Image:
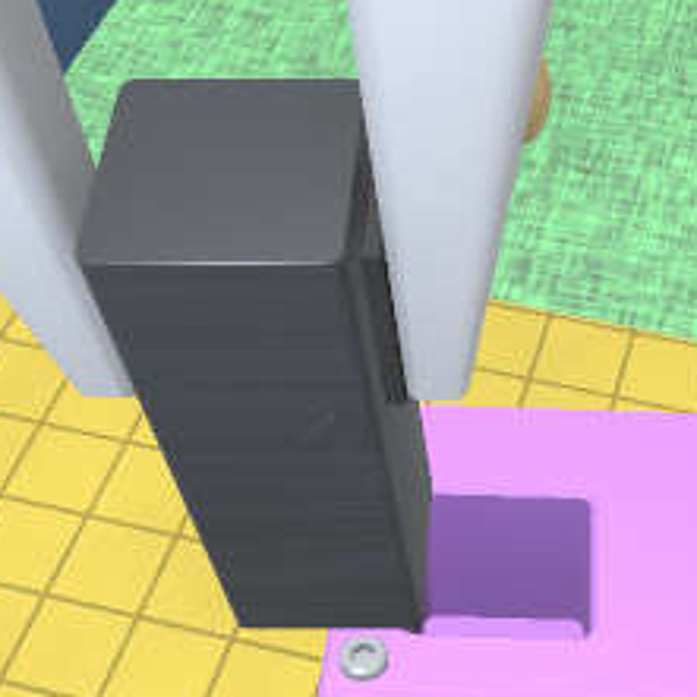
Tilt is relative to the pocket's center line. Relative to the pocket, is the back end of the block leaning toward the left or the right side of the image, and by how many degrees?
Toward the left side, 4 degrees

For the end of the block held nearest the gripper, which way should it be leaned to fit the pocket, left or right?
right

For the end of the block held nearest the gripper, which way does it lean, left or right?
left

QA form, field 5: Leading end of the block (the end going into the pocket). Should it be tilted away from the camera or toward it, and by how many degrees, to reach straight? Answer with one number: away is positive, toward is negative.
-9°

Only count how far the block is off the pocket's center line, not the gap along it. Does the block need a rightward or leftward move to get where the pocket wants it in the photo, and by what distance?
Rightward, 22.5 mm

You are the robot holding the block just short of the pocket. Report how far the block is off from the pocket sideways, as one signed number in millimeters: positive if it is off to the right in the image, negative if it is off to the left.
-22.5 mm

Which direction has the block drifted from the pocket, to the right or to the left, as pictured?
It has drifted to the left.
